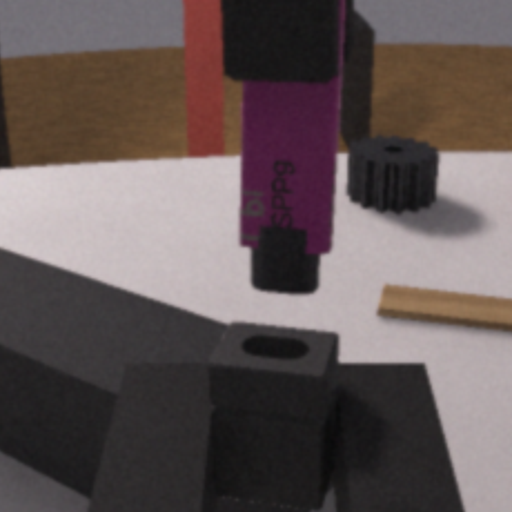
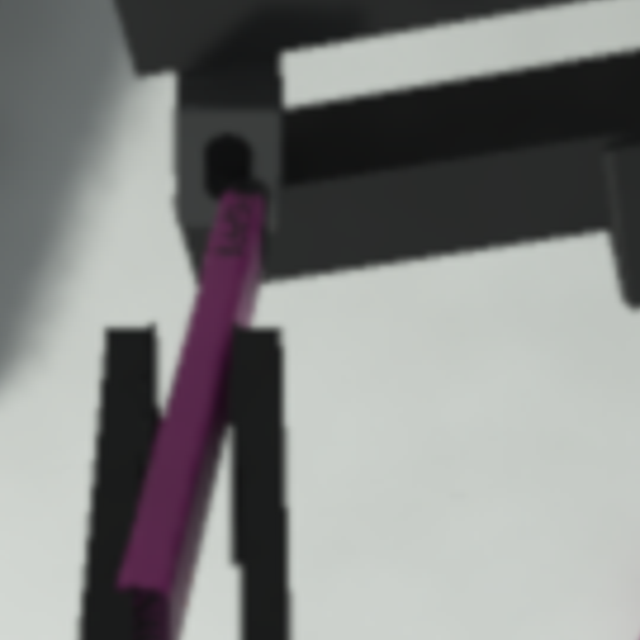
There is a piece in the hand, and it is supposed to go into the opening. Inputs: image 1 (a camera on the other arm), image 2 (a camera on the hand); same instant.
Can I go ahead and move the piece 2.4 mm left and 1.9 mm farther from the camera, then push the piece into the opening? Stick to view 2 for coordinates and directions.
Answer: No. Swing the piece's rear end 8° right, pivoting on its tip. Then make that move, and slide it straight in.
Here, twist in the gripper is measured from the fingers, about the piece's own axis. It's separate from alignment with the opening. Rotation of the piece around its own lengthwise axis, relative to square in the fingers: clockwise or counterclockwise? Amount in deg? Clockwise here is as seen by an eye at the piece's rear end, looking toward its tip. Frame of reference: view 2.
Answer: 0°
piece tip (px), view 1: [284, 287]
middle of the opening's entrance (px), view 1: [275, 347]
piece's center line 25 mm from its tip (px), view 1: [291, 89]
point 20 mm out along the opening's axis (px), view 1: [273, 210]
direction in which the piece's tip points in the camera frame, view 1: [-0.04, 0.91, 0.42]
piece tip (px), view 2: [249, 209]
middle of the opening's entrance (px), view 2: [228, 168]
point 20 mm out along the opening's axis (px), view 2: [226, 275]
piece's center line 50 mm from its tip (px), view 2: [168, 535]
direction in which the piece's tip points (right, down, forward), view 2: [0.14, -0.58, 0.80]
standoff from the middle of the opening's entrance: 10.6 mm
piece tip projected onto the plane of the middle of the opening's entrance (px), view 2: [249, 155]
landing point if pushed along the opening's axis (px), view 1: [284, 358]
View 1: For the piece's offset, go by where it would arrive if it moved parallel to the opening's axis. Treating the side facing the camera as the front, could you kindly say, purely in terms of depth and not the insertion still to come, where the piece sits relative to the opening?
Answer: In front of it
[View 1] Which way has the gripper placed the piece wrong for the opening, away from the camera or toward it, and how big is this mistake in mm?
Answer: Toward the camera, 2.7 mm.
